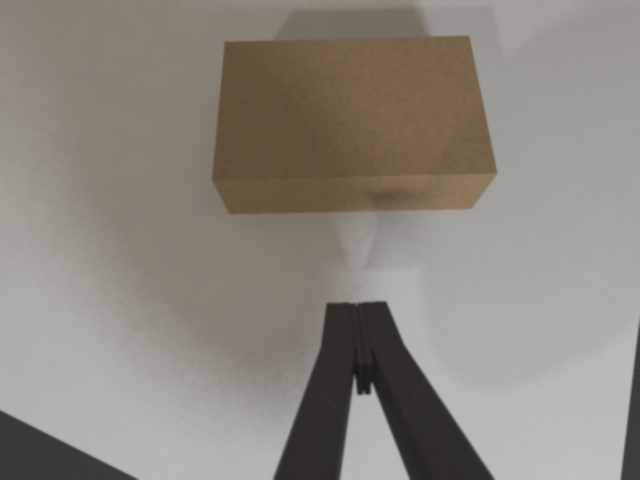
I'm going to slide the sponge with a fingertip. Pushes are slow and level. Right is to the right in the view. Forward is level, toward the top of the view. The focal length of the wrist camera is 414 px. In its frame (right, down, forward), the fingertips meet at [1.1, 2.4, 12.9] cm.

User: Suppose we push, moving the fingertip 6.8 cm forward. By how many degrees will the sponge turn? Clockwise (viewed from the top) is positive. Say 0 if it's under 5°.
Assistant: 0
